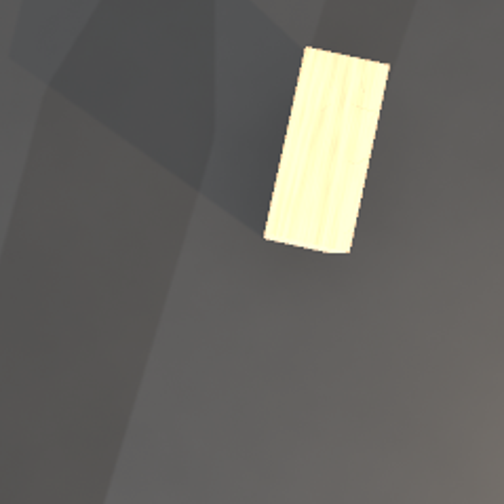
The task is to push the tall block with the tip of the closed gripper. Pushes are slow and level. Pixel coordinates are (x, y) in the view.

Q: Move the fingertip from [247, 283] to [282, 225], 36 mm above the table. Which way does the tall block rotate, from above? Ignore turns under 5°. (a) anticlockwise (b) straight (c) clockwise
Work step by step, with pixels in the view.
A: In the view, it goes mostly up.
The center of mass is at [319, 161]. Projected to the push's height, it's at [317, 166].
The push's line passes through the center of mass.
Pushing up, through the center of mass, slides it with almost no turn.
Answer: b
